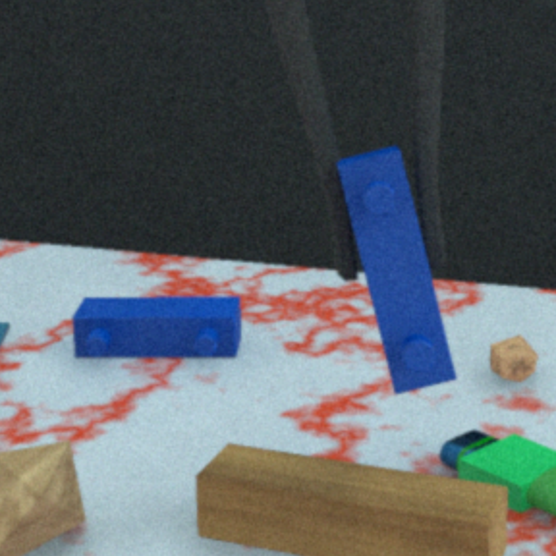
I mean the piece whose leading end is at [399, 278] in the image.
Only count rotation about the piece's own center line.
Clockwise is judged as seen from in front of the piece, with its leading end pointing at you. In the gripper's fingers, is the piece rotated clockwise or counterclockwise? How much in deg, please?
counterclockwise, 6.5 degrees
